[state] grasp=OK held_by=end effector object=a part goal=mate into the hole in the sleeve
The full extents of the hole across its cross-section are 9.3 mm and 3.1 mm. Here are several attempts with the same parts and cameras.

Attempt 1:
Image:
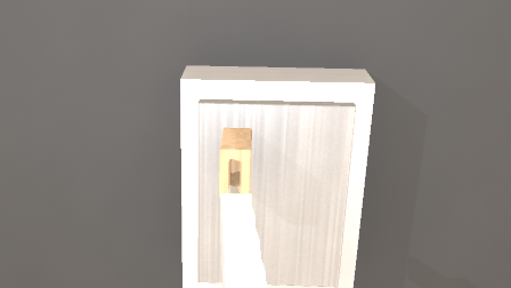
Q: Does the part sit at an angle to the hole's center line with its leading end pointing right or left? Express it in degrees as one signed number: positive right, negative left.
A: -3.3
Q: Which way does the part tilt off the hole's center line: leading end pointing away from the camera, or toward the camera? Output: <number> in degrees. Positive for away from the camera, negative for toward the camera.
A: 3.4
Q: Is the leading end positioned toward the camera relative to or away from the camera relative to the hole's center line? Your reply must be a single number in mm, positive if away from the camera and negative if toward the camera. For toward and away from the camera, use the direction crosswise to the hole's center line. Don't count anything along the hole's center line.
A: 2.1
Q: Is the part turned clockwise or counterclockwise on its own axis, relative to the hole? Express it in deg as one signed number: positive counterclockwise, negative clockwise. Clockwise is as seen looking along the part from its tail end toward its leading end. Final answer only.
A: 0.5
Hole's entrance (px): (234, 174)
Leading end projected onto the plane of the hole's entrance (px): (234, 181)
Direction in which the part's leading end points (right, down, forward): [0.00, -0.37, 0.93]
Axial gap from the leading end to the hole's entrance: 13.9 mm

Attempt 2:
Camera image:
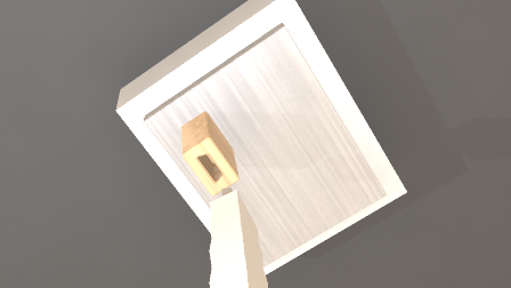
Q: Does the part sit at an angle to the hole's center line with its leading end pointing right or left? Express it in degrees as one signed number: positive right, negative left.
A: 1.8
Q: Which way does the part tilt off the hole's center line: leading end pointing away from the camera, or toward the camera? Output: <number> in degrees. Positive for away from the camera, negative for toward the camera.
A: 7.1
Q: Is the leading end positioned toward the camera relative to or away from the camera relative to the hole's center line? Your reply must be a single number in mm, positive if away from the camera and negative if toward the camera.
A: 9.1
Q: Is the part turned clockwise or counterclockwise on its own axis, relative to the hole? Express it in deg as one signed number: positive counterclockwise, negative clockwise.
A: -7.0
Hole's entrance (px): (211, 168)
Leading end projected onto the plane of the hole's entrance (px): (231, 194)
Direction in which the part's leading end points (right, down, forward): [0.00, -0.37, 0.93]
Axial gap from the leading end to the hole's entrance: 2.9 mm
